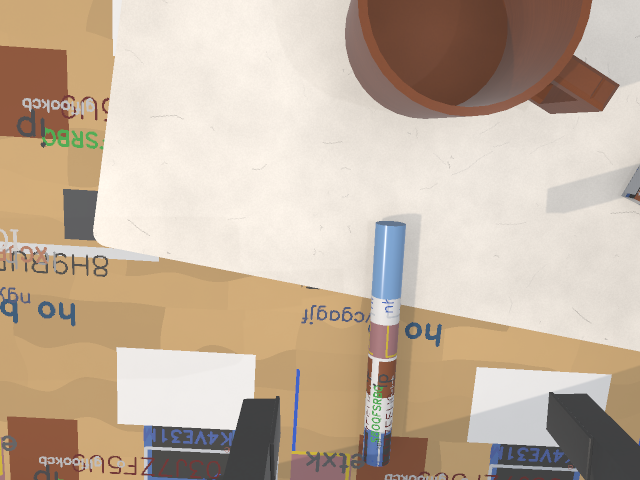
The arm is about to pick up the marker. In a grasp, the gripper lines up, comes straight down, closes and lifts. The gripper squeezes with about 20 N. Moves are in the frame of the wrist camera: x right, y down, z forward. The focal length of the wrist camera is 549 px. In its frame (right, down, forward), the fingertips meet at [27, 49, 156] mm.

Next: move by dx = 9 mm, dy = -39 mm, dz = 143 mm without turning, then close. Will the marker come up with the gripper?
Yes
